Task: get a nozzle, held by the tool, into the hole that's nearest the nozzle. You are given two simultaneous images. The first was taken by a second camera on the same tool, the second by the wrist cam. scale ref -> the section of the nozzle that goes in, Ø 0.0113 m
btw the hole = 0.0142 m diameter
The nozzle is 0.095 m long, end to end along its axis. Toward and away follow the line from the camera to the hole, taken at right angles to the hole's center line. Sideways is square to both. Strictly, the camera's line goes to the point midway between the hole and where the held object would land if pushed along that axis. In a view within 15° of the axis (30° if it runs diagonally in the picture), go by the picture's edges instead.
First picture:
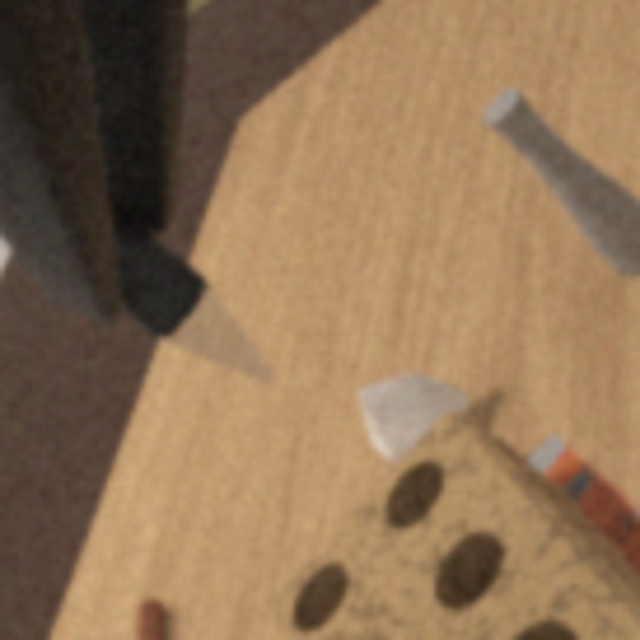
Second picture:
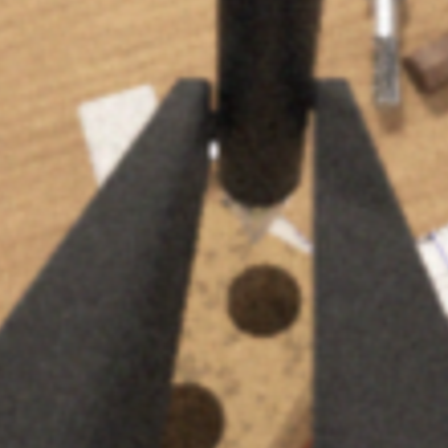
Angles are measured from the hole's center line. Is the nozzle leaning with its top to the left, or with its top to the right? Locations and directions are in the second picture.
Top to the right
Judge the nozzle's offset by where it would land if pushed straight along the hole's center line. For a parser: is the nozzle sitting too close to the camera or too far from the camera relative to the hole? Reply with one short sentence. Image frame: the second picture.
It is too close to the camera.
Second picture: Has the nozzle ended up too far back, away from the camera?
No
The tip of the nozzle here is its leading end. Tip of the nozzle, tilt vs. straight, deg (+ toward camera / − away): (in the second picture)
5°
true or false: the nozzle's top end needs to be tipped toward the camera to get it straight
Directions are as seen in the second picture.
true
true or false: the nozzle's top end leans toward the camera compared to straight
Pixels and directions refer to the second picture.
false
